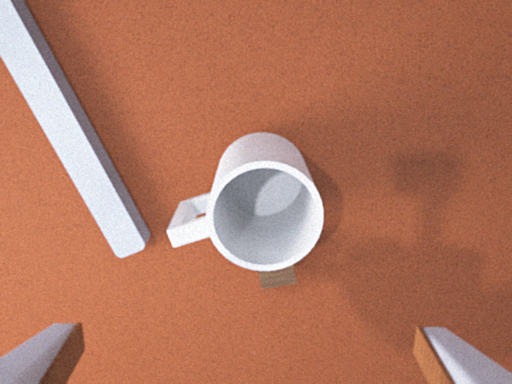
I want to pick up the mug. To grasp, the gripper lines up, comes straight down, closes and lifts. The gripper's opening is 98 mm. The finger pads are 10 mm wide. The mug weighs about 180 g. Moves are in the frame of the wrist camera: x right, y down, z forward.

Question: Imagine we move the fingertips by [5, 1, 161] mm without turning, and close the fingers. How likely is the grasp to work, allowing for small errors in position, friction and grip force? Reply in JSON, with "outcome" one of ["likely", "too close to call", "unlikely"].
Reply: {"outcome": "unlikely"}

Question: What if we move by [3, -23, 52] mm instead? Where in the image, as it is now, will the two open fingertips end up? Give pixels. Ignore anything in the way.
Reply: [140, 239] and [378, 242]

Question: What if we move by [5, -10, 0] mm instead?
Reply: [101, 302] and [432, 305]

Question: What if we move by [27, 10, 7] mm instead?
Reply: [180, 360] and [494, 363]

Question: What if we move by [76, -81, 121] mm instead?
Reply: [300, 124] and [474, 126]
